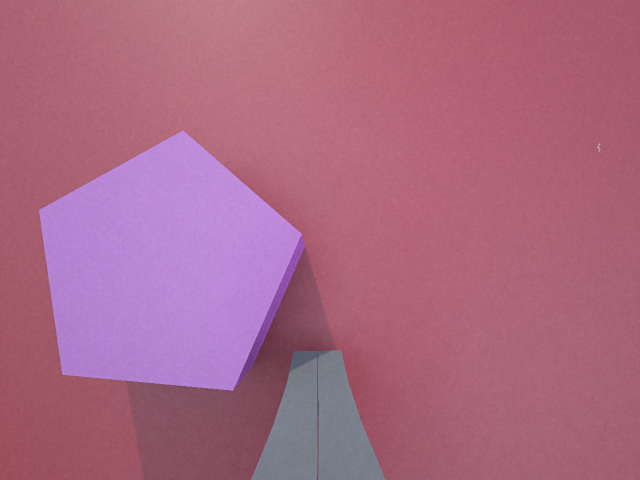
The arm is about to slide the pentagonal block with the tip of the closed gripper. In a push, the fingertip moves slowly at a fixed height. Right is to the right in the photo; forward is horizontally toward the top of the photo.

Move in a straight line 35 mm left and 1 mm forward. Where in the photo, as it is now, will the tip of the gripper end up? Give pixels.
[200, 361]

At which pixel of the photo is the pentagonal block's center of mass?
[183, 267]

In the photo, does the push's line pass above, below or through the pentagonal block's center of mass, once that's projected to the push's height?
Below it

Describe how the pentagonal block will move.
It slides, and turns clockwise by about 30° (seen from above).
